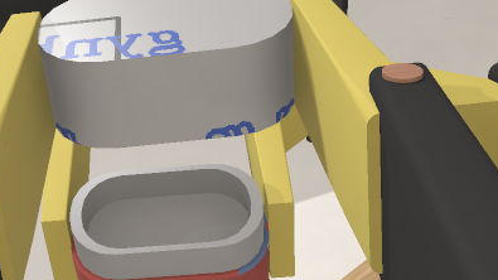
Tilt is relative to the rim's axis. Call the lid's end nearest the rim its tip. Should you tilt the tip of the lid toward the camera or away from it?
away
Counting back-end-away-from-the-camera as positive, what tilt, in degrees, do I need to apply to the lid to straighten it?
-10 degrees
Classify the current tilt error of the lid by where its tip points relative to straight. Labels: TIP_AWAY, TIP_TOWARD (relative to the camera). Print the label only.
TIP_TOWARD
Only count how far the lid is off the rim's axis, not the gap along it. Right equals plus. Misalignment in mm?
4 mm
